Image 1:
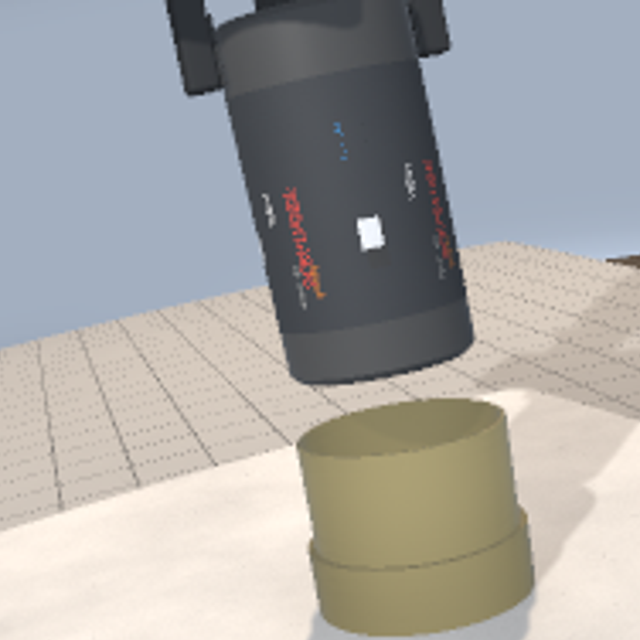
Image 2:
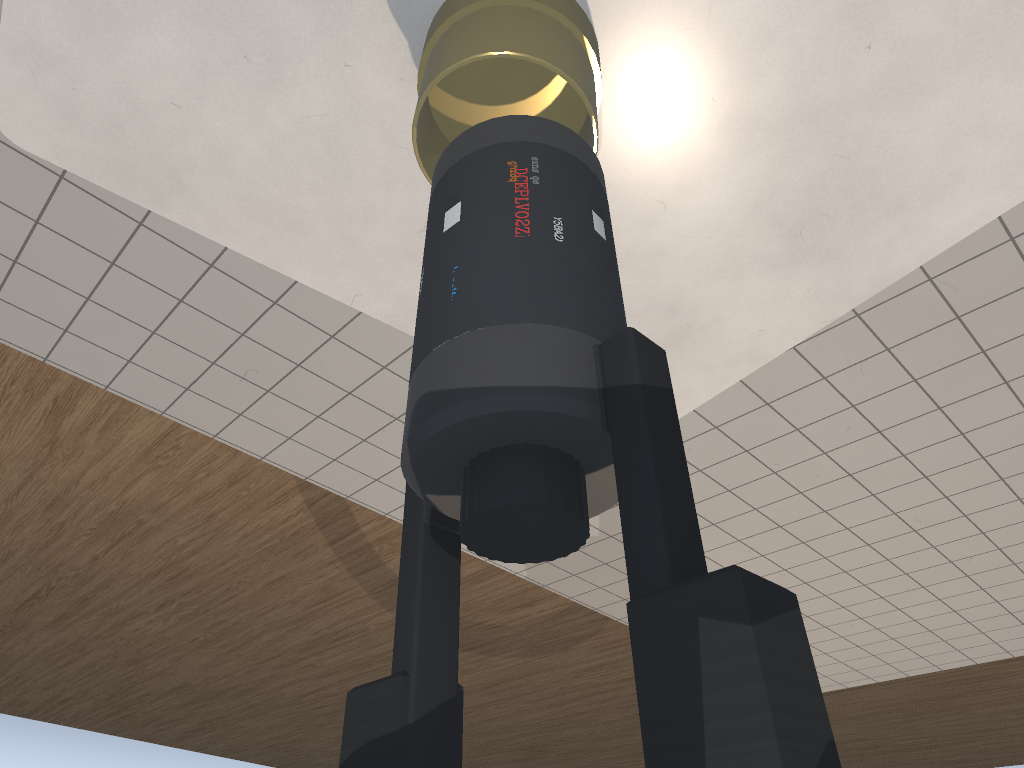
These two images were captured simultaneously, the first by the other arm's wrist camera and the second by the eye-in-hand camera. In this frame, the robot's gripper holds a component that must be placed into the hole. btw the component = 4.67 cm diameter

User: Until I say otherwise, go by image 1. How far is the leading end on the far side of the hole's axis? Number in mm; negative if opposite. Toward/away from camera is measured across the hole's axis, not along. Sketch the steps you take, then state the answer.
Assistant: Image 1: leading end at (383, 363), hole at (400, 425)
Image 2: leading end at (518, 190), hole at (504, 145)
Let g be the gap along the axis, d the offset away from image 1's camera, and s the offset to the right in image 1
s ≈ -1.5 mm
In image 1 it looks 16.2 mm out along the axis: 0.97 g + 0.24 d = 16.2
In image 2 it looks 4.6 mm across the axis (right is positive): 0.6 d - 0.8 s = 4.6
Solving: g = 15.3 mm, d = 5.7 mm
Answer: 5.7
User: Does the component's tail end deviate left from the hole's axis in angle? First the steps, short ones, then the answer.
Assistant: Leading end at (383, 363)
50 mm back along its center line: (341, 168)
If it were straight, that would be at (350, 166)
The difference has a component of 8.3 px left
At about 4.2 px/mm, that's 8.3 / 4.2 = 2.0 mm
Its tail end leans asin(2.0 / 50) = 2° that way, so its leading end points right
Answer: yes
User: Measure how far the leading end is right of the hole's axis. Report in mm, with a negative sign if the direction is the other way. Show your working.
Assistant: Leading end at (383, 363), hole at (400, 425)
Gap along the axis ≈ 15.3 mm
Pushed straight in, it lands at (393, 421)
Its miss has a component of 5.9 px left
Scale that way ≈ 4.02 px/mm
Offset = 5.9 / 4.02 = 1.5 mm
Answer: -1.5
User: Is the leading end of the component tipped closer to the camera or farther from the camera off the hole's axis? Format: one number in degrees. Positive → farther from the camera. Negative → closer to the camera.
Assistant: -1
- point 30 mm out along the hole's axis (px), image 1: (380, 308)
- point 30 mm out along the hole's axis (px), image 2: (499, 211)
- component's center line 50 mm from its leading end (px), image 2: (520, 323)
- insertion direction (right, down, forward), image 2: [0.04, -0.77, 0.63]
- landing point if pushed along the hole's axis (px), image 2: (520, 158)
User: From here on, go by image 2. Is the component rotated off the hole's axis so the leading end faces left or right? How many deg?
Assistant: left, 3 deg
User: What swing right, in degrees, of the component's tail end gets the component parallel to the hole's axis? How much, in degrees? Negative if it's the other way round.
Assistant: -3
